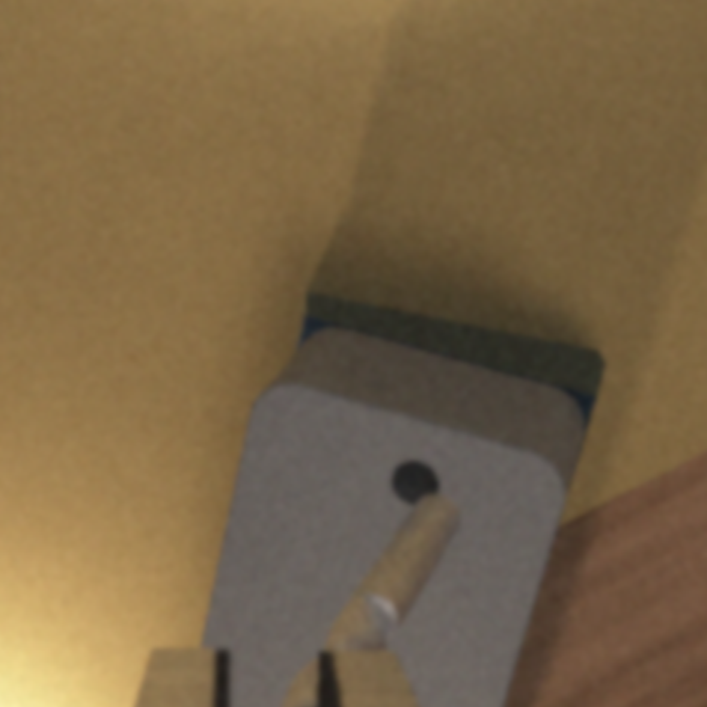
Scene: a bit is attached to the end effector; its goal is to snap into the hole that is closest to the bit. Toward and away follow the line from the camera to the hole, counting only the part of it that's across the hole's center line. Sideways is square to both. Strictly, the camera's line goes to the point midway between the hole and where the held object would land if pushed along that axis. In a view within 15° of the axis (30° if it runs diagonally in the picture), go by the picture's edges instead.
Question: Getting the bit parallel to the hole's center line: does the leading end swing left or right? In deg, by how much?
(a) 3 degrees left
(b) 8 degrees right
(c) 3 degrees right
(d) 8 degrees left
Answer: a
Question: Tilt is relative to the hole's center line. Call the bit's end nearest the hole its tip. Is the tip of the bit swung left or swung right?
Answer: It's swung right.
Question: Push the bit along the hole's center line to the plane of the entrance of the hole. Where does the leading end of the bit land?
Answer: (451, 483)
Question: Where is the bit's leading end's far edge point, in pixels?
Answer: (429, 531)
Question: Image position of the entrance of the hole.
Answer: (415, 483)
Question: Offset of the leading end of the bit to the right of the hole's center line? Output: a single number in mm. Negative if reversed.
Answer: 4.4
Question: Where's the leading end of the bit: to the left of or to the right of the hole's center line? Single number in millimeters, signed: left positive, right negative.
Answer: -4.4
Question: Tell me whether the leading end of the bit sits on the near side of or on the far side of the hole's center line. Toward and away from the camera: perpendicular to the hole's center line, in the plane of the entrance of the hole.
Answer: Near side
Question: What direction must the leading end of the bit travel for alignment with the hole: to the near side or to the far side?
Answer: Far side
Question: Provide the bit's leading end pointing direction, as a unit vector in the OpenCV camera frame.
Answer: [0.33, -0.29, 0.90]
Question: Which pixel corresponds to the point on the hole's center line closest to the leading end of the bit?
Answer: (399, 515)
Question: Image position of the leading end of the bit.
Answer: (437, 515)
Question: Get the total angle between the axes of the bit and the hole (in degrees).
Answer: 4 degrees
